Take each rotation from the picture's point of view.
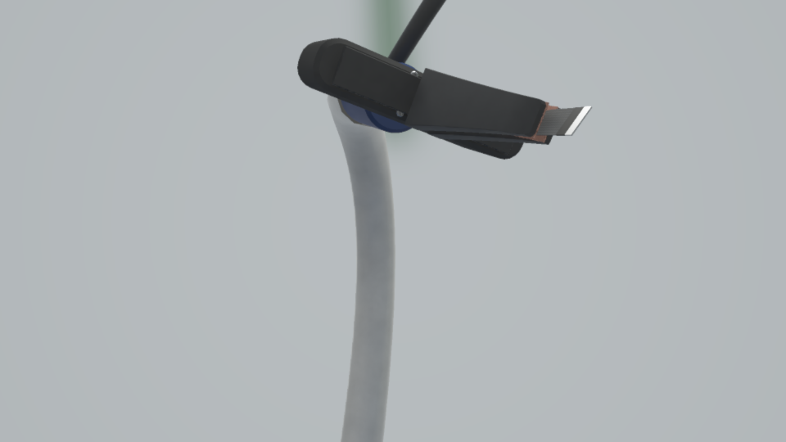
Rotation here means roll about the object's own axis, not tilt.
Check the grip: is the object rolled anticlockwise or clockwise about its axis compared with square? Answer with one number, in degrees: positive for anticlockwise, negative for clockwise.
-19
